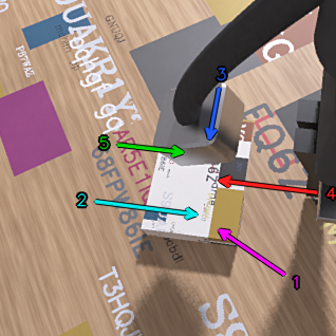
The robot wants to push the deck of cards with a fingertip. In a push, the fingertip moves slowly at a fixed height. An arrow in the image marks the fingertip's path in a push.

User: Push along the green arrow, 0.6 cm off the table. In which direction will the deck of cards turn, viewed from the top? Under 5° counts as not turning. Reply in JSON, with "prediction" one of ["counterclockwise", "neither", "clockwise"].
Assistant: {"prediction": "clockwise"}
